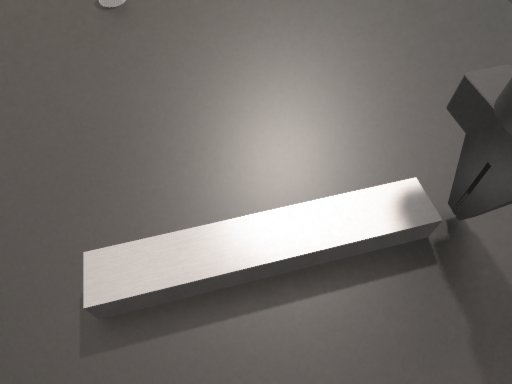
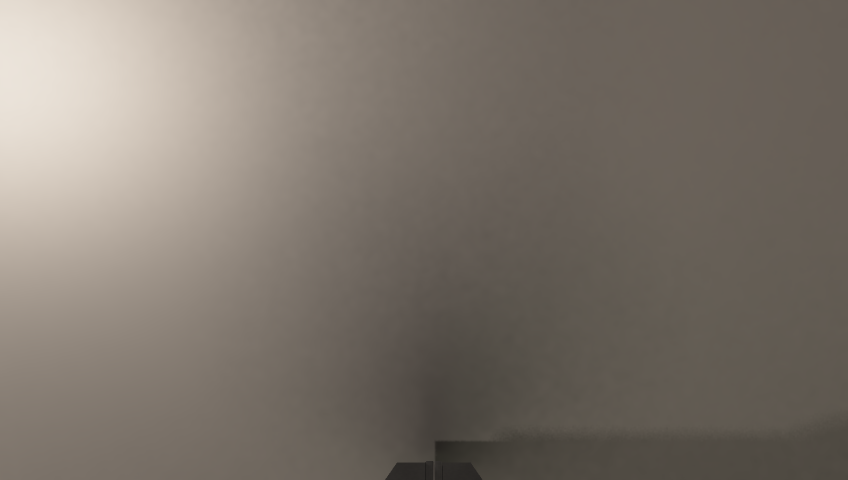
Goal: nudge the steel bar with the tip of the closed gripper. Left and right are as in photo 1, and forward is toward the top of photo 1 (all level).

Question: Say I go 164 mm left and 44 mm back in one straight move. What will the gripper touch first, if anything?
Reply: The steel bar
